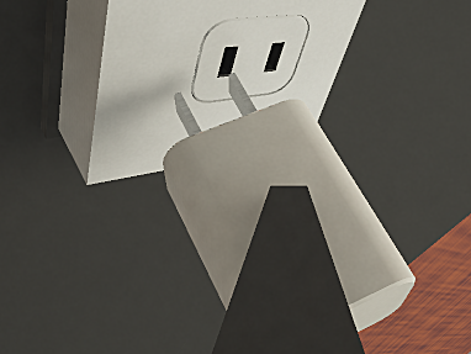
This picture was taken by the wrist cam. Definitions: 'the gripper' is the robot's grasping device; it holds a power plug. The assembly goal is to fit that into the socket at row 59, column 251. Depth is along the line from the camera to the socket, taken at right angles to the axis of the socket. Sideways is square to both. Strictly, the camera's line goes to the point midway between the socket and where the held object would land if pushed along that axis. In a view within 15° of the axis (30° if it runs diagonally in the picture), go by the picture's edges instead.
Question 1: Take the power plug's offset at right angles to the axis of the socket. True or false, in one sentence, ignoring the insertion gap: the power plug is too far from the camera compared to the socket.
False, it is not too far from the camera.
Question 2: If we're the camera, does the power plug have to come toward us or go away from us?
away from us
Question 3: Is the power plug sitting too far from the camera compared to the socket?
No
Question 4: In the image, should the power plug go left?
No
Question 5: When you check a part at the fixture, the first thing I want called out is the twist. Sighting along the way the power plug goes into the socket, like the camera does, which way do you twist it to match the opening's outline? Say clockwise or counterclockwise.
clockwise
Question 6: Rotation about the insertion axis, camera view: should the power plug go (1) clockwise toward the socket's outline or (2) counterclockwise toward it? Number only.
1
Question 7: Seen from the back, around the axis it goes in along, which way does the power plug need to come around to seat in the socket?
Clockwise
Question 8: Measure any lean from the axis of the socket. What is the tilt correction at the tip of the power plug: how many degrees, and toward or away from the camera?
7.1° away from the camera
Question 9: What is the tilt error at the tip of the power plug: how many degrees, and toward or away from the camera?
7.1° toward the camera
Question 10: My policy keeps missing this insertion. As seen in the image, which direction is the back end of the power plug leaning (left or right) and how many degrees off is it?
Left, 5.8 degrees
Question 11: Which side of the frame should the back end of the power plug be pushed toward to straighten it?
Right
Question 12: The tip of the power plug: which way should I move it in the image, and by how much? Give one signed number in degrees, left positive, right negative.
5.8°
